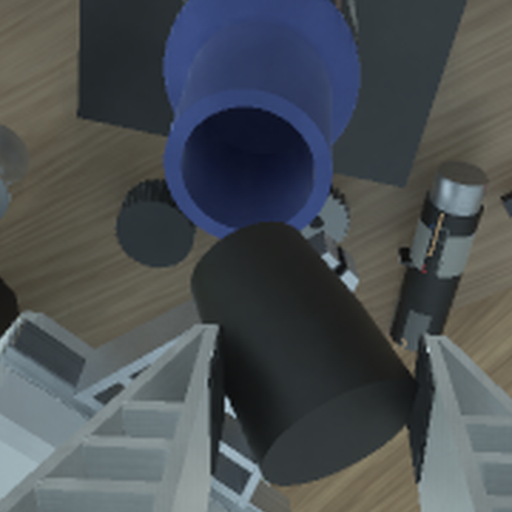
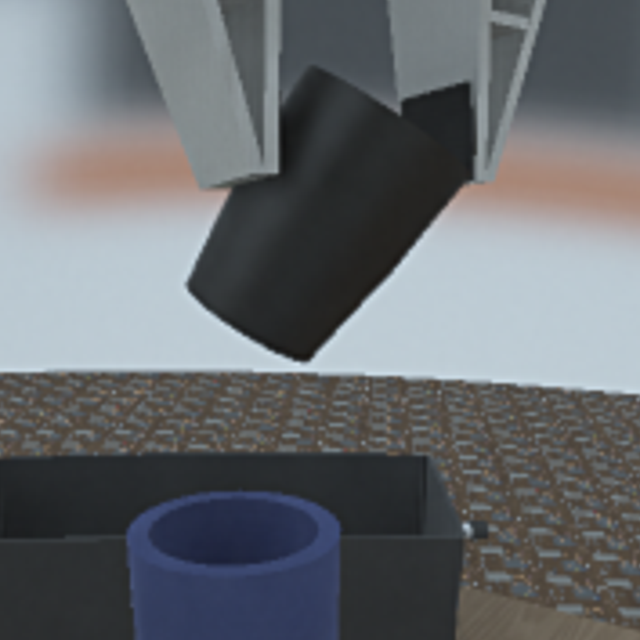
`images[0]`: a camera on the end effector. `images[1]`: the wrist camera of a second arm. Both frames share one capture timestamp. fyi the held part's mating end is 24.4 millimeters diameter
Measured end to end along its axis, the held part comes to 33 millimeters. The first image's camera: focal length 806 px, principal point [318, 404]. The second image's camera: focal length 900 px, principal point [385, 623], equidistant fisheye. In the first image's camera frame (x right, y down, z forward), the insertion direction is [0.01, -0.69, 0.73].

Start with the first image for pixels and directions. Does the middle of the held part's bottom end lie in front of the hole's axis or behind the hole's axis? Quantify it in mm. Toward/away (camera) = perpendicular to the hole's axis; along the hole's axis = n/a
0 mm
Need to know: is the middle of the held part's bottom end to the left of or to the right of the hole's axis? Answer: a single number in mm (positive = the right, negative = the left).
2
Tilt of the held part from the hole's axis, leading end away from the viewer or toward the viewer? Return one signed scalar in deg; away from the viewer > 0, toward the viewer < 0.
-14
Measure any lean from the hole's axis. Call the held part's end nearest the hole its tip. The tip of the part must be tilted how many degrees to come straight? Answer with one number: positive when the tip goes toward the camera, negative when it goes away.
-14°
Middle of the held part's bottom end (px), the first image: [248, 268]
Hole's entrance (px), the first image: [248, 172]
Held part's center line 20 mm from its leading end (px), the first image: [303, 364]
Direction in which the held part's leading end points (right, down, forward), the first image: [-0.44, -0.79, 0.42]
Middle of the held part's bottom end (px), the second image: [248, 321]
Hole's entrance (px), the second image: [233, 529]
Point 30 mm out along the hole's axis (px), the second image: [231, 324]
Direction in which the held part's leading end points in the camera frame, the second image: [-0.58, 0.73, 0.37]
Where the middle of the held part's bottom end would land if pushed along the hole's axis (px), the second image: [249, 527]
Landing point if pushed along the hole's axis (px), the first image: [260, 176]
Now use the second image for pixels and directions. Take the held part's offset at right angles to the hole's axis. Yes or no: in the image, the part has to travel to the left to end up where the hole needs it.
Yes
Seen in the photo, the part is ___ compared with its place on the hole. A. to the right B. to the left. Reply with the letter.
A
